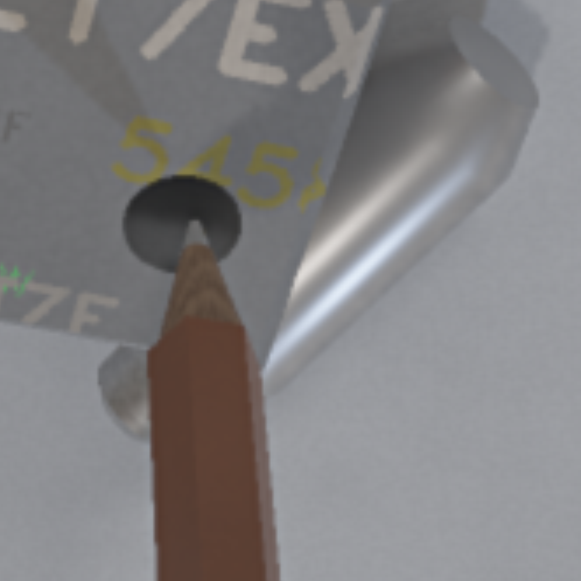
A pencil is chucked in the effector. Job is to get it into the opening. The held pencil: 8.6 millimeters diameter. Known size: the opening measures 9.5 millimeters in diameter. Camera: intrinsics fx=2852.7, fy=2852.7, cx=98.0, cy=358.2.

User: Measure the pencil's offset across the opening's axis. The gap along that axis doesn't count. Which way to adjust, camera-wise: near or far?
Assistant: Far.
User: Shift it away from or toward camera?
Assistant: Away
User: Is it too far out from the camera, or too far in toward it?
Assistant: Too far in toward the camera, 2 mm.
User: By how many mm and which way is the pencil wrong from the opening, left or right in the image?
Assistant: 1 mm right
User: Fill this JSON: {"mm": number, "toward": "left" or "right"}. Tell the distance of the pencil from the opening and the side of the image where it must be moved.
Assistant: {"mm": 1, "toward": "left"}
